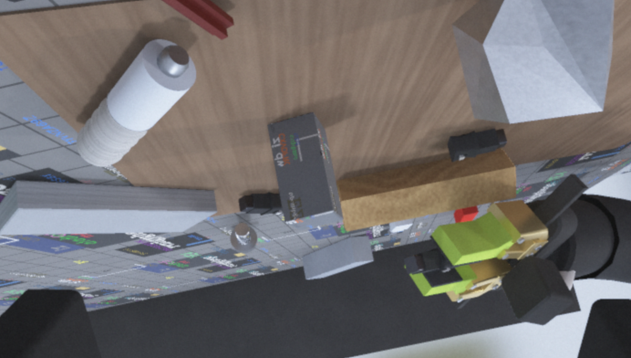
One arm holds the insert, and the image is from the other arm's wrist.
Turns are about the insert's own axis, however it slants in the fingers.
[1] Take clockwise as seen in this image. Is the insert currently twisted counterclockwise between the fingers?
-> no
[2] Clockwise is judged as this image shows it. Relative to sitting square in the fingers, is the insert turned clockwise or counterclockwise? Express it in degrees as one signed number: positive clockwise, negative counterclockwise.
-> 26
